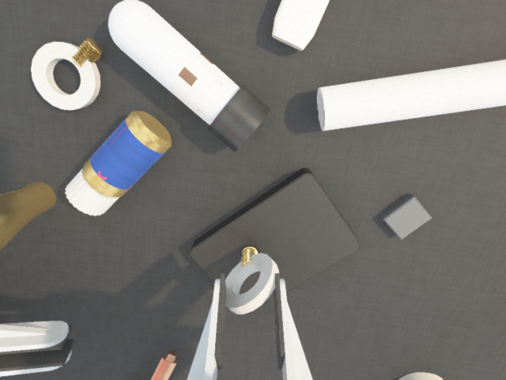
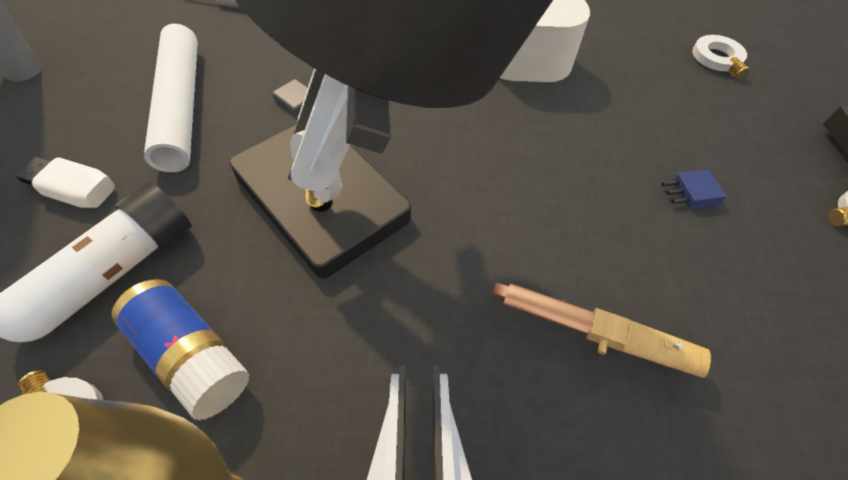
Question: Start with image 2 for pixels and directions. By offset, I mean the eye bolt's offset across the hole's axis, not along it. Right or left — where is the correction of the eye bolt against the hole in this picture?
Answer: Right

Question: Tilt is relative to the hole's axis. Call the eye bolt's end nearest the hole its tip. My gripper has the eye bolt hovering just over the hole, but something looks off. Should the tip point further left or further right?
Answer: Further right.

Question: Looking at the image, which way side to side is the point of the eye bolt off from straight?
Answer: Left

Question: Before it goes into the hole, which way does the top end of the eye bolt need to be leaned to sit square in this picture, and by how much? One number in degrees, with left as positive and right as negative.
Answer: 10°
